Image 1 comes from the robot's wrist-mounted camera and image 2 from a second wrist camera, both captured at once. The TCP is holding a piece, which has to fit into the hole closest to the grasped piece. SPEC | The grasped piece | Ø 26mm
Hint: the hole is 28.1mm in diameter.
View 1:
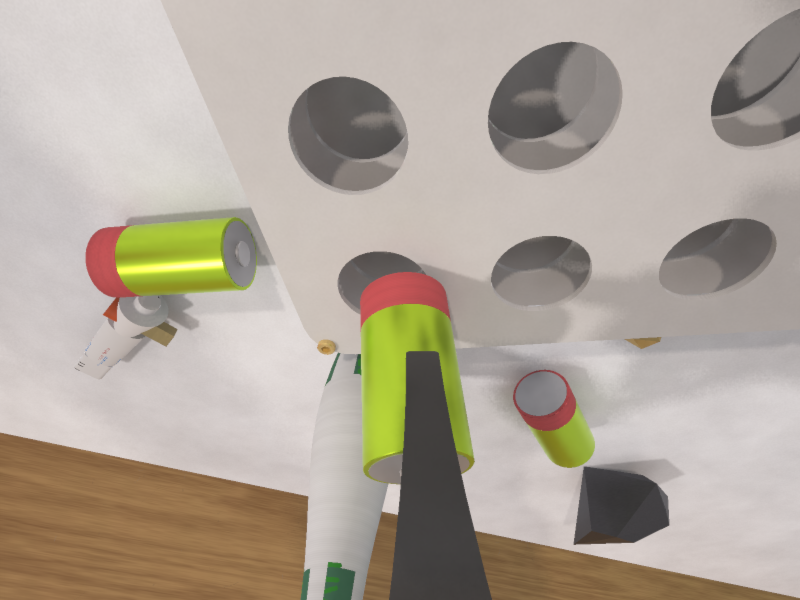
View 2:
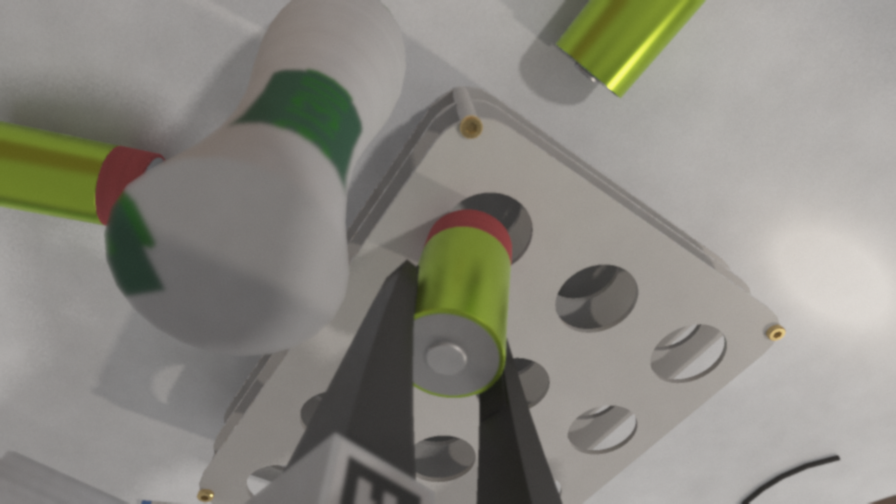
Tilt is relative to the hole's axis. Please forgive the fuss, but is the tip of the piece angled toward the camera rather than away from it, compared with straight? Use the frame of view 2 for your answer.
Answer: No
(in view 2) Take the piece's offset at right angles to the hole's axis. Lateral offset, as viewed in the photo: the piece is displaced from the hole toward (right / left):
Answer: Left
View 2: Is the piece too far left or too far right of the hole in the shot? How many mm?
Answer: Left, 6.3 mm
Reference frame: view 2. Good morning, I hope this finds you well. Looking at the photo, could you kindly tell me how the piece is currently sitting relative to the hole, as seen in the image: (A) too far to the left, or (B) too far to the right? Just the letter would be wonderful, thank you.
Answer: A
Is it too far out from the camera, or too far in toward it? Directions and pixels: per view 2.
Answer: Too far out from the camera, 1.7 mm.
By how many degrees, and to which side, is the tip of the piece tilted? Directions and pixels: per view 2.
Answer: 11° to the right
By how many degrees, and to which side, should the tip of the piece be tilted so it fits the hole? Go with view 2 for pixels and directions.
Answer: 11° to the left
